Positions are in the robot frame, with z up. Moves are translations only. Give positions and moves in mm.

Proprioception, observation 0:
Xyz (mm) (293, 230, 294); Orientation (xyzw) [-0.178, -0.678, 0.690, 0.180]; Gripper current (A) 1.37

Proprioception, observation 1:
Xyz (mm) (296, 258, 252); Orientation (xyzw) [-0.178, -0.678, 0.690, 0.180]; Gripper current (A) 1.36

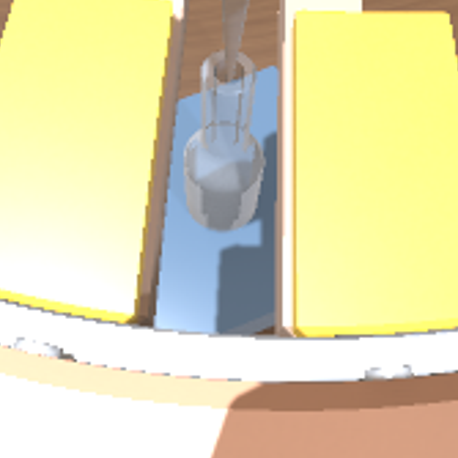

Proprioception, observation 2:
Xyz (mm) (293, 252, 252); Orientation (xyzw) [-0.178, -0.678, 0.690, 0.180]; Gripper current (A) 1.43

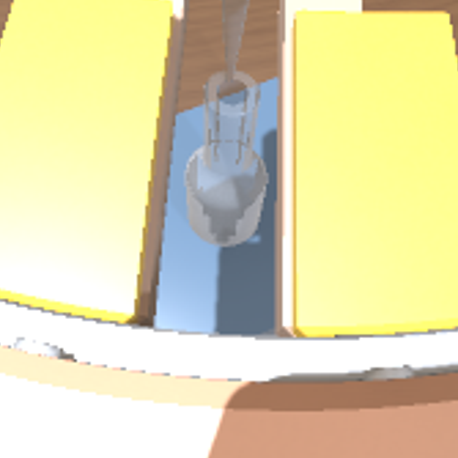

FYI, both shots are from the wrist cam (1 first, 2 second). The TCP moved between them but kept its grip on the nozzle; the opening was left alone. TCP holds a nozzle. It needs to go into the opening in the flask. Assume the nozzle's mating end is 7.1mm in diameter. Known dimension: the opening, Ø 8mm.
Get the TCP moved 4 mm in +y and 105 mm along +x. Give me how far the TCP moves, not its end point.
(105, 4, 0)
